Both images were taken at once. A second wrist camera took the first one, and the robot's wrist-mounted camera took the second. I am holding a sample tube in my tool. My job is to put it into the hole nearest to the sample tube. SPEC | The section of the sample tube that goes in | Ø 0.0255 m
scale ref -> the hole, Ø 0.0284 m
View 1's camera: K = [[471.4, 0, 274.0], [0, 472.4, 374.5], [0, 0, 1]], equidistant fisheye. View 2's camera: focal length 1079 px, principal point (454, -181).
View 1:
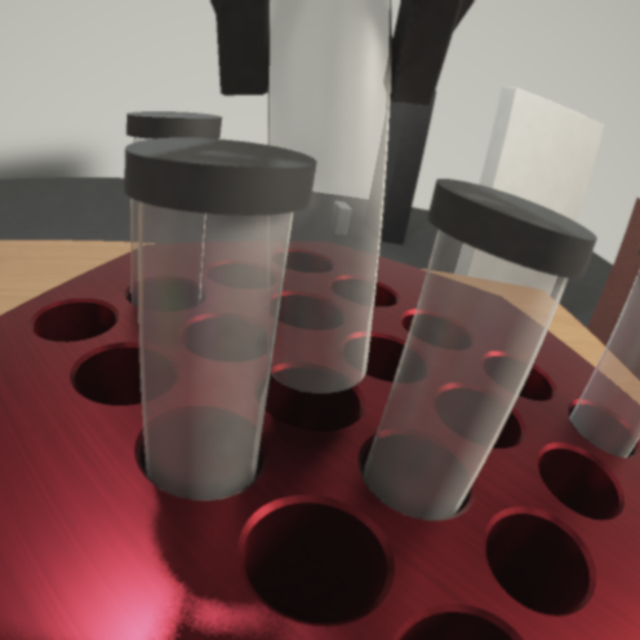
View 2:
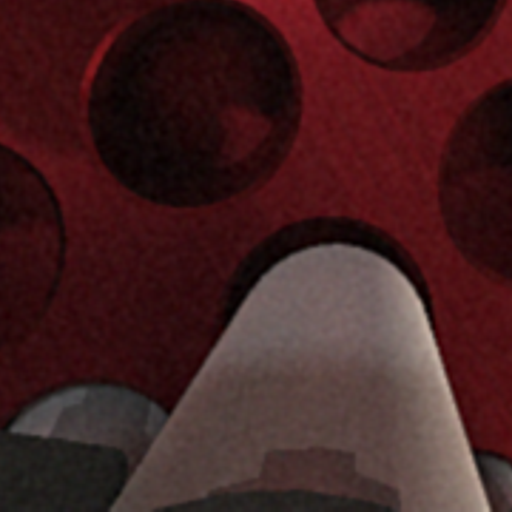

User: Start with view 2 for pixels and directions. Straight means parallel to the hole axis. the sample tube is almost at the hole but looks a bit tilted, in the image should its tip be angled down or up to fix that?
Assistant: its tip should be angled up.

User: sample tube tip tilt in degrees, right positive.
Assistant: 6.4
